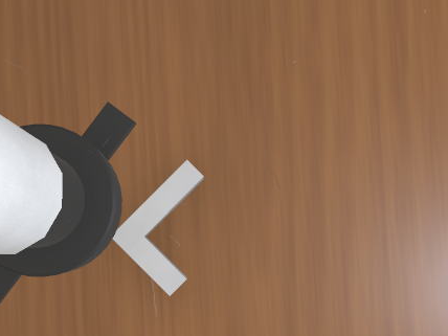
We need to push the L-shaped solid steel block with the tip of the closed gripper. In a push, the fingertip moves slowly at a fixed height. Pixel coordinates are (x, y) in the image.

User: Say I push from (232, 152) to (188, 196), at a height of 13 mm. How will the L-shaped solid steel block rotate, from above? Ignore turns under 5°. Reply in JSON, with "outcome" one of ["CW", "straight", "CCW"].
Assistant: {"outcome": "straight"}
